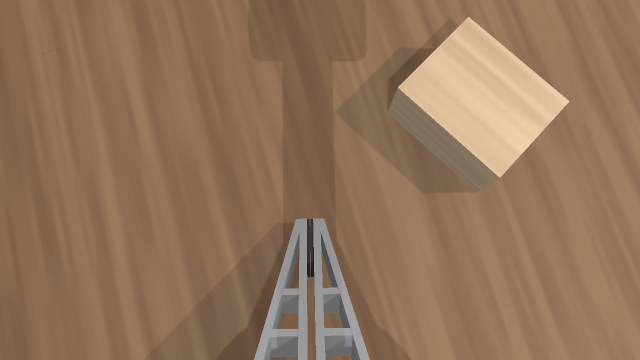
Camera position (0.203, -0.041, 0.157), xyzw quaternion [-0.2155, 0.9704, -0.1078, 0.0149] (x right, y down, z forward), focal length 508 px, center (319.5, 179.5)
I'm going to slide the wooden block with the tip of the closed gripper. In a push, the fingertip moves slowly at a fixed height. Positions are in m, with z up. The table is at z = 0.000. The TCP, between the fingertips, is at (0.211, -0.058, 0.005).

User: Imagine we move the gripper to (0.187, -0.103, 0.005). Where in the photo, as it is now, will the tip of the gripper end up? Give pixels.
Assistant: (441, 132)

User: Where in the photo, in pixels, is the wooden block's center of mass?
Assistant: (472, 107)

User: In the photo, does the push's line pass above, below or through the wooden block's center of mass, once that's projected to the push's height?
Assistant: Through it

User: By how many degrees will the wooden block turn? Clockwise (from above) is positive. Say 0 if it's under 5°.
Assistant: 0
